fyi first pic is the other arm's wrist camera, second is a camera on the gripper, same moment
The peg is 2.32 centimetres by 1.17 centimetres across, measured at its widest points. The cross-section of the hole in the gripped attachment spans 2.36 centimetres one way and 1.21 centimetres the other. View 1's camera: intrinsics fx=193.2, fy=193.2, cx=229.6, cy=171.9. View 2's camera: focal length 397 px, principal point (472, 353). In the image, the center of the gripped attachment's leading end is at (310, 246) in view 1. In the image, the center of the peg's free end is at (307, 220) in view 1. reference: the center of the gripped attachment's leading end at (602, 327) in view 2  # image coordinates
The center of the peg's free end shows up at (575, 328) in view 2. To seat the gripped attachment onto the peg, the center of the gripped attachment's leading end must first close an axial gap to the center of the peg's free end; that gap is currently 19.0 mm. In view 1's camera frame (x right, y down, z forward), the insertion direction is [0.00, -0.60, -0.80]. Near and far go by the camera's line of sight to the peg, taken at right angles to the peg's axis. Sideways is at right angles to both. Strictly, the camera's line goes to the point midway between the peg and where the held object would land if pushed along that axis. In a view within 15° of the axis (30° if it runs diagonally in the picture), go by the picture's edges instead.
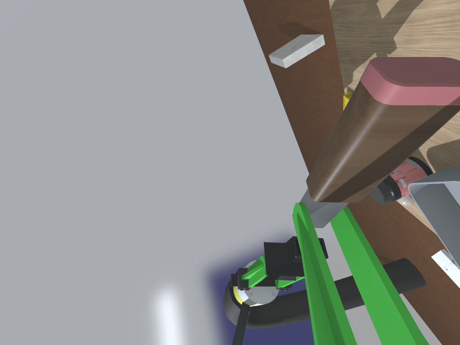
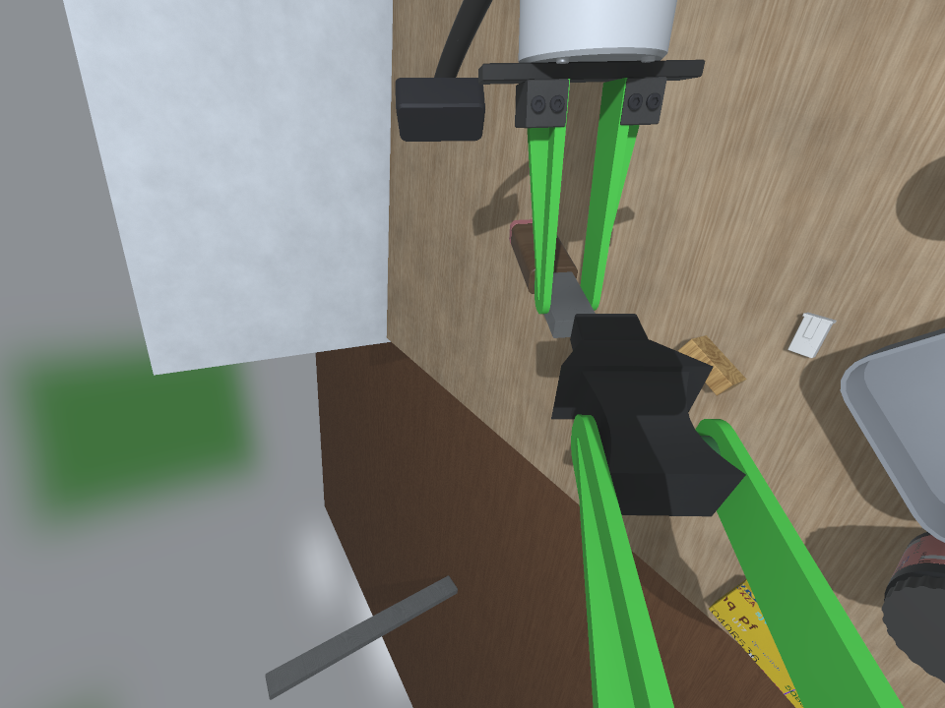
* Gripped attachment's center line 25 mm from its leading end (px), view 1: (298, 254)
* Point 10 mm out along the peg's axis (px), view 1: (304, 225)
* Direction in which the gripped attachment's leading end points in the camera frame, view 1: [0.12, -0.60, -0.79]
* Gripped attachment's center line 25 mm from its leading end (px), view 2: (615, 364)
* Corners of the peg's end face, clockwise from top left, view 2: (555, 320), (599, 318), (594, 335), (552, 338)
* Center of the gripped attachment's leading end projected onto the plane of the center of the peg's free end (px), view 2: (589, 304)
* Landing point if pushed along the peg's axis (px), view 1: (318, 239)

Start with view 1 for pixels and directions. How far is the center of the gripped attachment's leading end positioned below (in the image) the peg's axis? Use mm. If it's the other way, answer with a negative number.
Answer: 15.0

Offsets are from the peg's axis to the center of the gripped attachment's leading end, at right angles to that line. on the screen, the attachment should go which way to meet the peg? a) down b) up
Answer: b

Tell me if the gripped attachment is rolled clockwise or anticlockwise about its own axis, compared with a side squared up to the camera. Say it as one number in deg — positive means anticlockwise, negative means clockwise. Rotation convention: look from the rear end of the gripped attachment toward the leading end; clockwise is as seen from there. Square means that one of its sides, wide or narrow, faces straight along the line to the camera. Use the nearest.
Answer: 30

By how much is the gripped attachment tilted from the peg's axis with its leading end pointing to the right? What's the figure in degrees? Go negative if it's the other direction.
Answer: 7

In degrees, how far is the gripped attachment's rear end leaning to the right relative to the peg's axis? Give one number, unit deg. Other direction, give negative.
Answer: -7

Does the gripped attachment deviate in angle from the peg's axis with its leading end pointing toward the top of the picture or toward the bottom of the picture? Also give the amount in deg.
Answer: 0°

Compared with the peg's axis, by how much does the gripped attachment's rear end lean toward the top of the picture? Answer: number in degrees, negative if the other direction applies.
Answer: 0

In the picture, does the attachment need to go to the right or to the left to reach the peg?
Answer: It needs to go to the left.

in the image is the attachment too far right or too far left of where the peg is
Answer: too far right

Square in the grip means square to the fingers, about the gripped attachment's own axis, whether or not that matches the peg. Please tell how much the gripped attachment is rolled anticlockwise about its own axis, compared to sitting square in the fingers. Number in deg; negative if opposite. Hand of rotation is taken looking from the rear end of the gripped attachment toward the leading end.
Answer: 2
